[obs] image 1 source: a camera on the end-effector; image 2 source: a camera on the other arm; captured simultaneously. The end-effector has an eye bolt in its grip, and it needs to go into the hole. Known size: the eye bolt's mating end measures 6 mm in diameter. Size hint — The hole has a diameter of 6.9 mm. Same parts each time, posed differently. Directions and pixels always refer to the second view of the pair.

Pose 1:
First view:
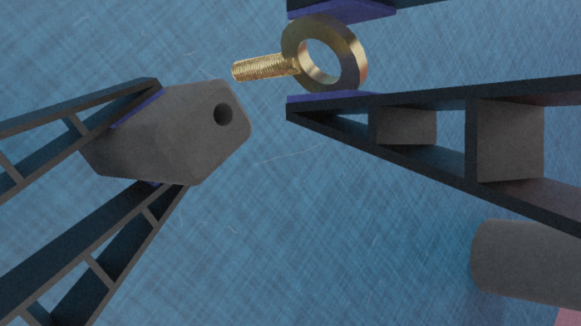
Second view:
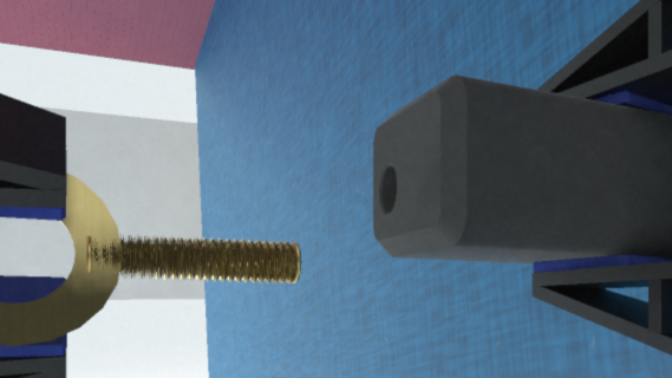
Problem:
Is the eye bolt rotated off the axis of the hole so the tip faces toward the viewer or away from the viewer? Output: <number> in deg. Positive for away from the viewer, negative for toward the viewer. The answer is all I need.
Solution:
0
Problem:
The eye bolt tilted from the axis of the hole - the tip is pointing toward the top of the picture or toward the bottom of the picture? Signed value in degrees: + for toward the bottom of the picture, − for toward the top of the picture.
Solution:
0
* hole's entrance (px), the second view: [387, 189]
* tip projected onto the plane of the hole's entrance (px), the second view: [376, 266]

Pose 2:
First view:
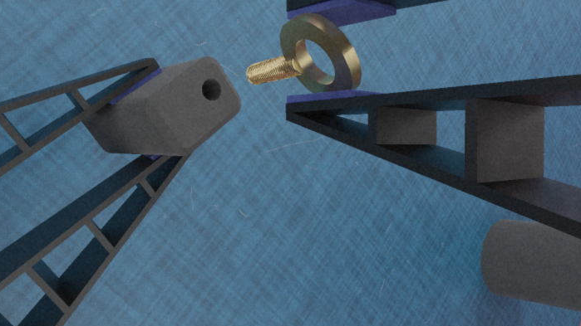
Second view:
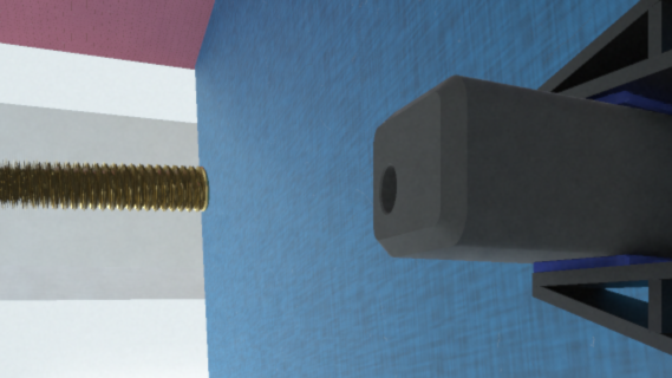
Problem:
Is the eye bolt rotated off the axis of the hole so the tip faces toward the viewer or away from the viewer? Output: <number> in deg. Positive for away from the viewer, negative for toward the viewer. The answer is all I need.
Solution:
6
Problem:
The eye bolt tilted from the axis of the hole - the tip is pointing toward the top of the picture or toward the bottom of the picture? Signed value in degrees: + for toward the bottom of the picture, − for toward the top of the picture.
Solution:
-4
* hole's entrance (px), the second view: [387, 189]
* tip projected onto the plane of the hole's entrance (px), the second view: [383, 204]

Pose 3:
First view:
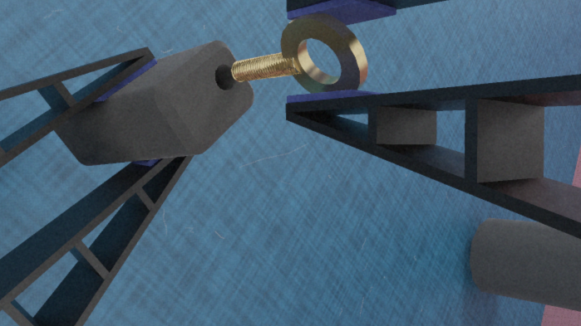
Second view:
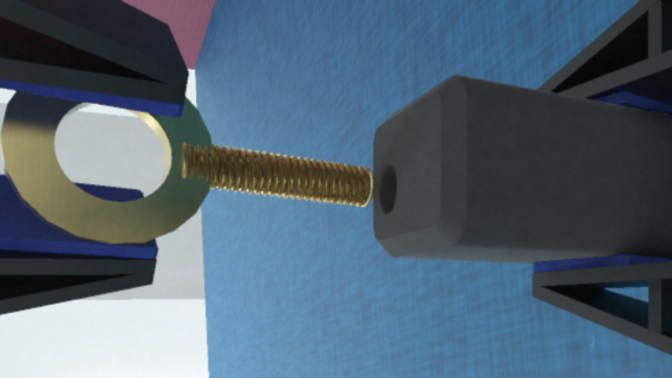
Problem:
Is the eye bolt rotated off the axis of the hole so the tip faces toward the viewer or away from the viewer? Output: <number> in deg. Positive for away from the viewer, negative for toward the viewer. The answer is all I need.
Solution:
6
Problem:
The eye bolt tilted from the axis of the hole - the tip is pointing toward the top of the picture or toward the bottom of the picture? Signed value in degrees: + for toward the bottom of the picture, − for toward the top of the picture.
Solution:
2
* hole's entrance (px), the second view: [387, 189]
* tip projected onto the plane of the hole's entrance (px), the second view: [378, 188]

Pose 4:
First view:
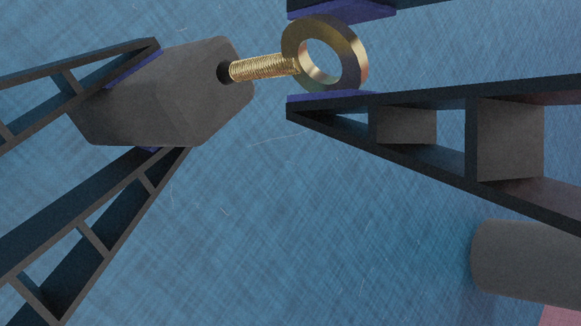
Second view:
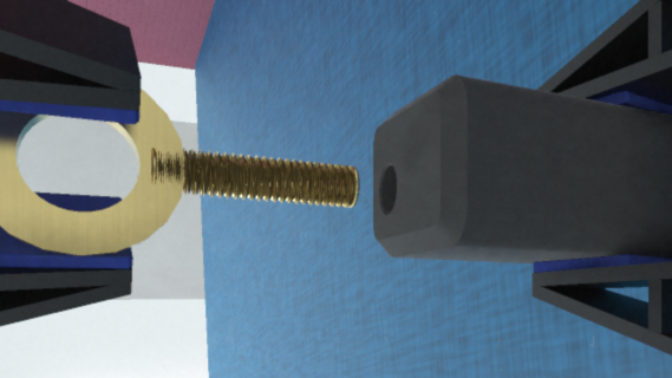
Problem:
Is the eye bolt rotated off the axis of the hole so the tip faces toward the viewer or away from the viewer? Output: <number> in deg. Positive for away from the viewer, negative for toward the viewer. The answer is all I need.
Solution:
0
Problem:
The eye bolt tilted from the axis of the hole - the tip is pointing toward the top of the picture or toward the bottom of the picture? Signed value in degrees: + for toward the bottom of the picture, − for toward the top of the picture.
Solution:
0
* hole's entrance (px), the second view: [387, 189]
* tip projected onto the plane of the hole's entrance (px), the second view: [388, 190]
